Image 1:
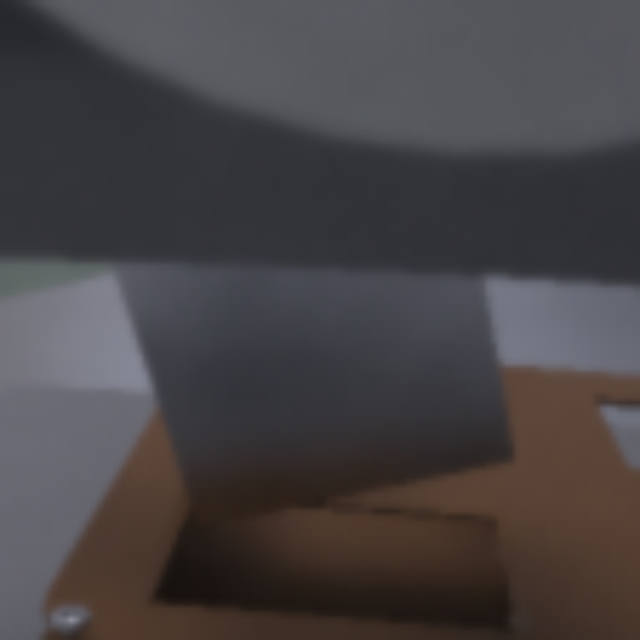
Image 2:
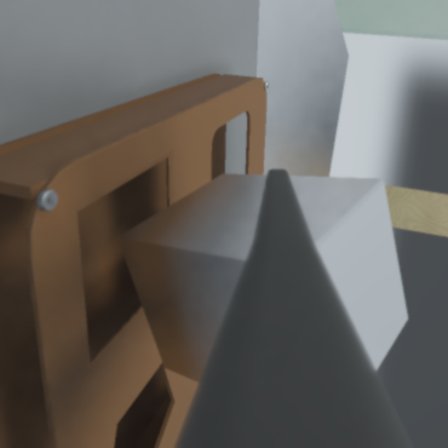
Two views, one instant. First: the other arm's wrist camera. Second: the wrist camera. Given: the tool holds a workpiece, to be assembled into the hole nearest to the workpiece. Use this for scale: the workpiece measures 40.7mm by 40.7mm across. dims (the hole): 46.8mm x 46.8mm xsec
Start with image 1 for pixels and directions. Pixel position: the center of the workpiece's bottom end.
(342, 410)
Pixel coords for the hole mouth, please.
(339, 550)
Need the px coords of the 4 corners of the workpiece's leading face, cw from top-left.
(199, 367), (460, 309), (509, 462), (205, 527)
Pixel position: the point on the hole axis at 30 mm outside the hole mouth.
(351, 339)
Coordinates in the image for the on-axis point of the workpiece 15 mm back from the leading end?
(318, 316)
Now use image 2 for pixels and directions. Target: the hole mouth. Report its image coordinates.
(135, 251)
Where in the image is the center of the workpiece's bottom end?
(193, 264)
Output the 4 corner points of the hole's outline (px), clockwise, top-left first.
(79, 212), (170, 157), (172, 277), (92, 363)
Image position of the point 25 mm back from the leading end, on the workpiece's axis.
(258, 277)
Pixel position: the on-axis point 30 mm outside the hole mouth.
(225, 271)
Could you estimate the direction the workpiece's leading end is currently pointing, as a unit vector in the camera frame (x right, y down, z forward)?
[-0.78, 0.00, 0.63]
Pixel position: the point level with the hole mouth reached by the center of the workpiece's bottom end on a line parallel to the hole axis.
(132, 250)
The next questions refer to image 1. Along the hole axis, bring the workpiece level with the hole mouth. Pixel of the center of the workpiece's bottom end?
(333, 552)
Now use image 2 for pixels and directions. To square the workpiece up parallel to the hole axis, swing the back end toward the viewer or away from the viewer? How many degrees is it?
24° away
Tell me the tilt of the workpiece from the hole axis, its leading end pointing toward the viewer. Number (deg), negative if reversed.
-24
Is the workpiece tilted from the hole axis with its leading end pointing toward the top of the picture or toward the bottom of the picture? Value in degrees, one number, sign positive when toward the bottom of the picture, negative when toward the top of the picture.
1
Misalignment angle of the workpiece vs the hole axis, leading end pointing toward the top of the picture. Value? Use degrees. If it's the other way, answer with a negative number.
-1
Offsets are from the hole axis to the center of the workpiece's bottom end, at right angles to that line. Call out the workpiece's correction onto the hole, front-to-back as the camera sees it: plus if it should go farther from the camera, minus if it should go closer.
+1.4 mm
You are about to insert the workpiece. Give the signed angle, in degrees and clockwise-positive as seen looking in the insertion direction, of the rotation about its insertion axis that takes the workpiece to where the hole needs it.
+6°
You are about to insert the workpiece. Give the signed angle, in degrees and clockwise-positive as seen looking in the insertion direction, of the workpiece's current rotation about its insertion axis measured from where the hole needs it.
-6°
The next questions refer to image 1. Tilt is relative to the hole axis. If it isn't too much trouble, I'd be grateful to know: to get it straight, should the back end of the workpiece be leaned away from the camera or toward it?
Away
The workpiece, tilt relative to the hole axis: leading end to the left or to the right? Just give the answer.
Right
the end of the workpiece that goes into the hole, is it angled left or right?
right
